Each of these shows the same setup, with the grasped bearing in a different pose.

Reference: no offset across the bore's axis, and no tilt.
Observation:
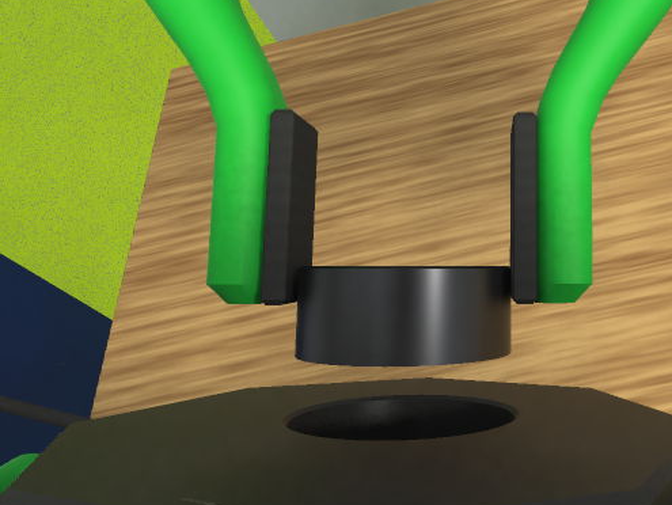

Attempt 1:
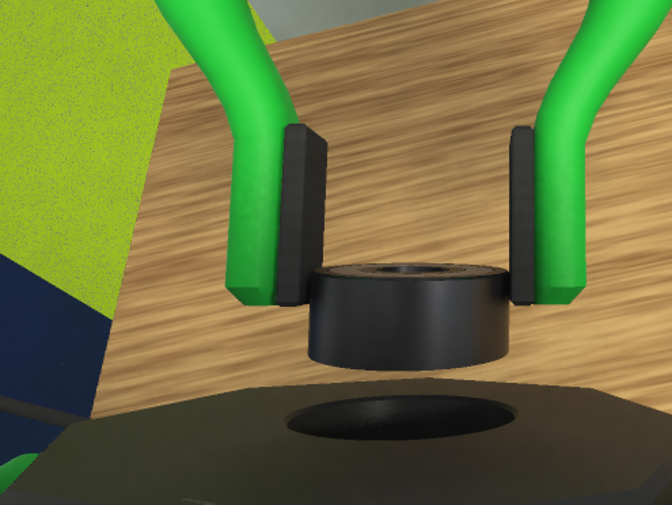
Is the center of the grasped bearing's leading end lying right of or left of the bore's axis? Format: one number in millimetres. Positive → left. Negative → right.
-0.5

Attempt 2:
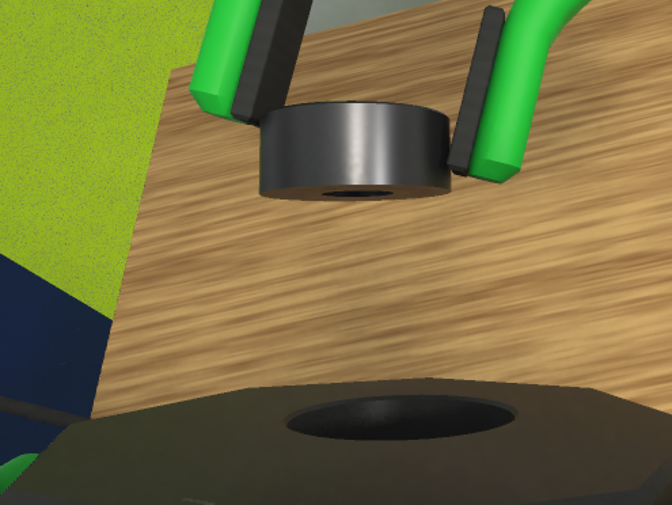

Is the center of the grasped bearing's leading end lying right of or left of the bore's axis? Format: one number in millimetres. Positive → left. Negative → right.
5.8
